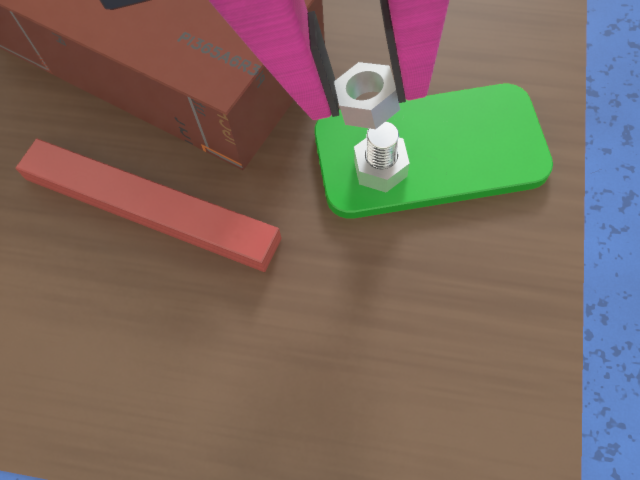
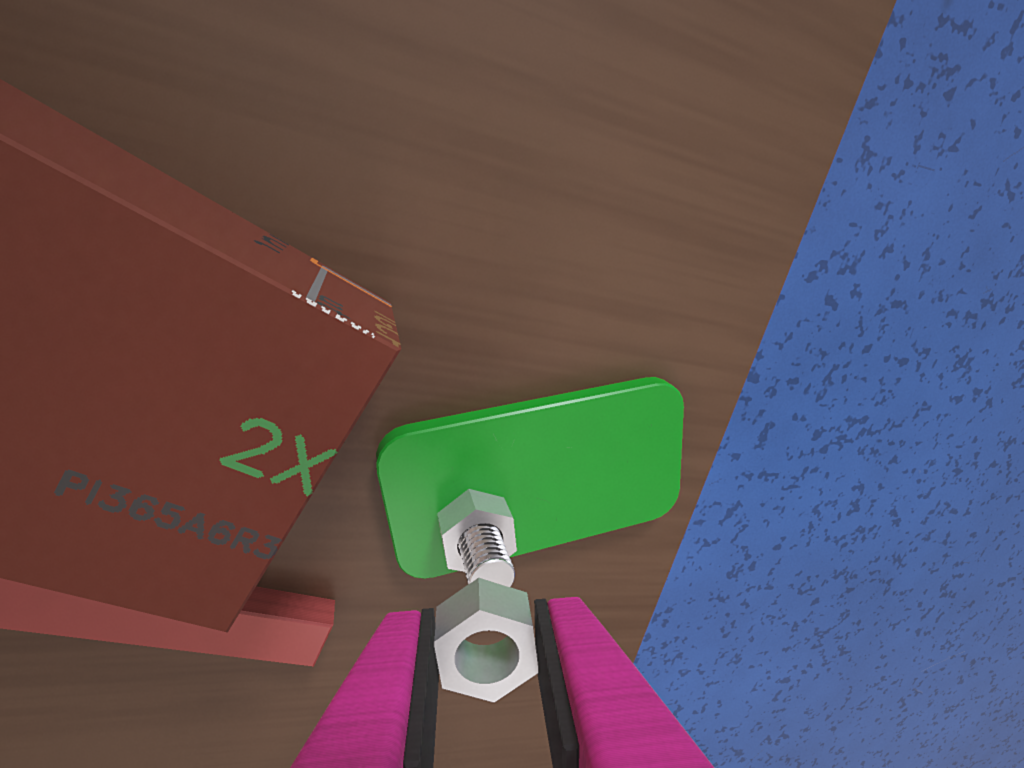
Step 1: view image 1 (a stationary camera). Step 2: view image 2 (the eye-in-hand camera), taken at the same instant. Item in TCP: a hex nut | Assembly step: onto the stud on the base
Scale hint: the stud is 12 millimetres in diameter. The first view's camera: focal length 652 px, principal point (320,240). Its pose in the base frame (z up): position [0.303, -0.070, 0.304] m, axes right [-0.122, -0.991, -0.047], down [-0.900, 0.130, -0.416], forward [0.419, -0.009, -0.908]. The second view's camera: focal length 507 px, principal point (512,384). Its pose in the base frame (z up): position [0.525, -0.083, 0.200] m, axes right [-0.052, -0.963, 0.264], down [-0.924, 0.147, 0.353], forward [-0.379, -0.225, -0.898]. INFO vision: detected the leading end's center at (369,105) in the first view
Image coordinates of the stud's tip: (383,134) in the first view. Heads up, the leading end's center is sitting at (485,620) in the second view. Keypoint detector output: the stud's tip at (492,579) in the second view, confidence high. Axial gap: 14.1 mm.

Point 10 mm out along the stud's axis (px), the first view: (384,117)
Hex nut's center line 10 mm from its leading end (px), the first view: (364,85)
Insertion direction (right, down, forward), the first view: [0.05, 0.42, 0.91]
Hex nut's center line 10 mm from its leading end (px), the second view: (487,656)
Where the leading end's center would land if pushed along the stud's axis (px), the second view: (472,575)
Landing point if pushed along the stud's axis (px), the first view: (368,129)

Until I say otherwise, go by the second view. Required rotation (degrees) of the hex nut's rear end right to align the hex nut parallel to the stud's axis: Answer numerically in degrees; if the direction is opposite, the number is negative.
+9

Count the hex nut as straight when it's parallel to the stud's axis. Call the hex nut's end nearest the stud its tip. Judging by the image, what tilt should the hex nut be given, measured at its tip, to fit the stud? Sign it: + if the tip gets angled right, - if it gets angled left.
-9°

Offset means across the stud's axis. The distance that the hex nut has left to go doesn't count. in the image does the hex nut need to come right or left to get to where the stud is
right

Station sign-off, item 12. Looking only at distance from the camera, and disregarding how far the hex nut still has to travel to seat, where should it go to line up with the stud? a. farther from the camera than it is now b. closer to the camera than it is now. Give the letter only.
a

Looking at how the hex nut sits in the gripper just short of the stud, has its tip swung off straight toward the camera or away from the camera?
Its tip has swung 8° away from the camera.

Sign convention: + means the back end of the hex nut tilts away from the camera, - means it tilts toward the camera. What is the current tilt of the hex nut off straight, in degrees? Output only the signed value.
-8

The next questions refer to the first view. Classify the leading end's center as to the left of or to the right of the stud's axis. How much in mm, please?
Left, 5.2 mm

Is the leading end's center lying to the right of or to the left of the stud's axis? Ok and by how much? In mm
Left, 5.2 mm

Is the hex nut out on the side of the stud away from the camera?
Yes

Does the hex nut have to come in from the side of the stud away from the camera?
Yes
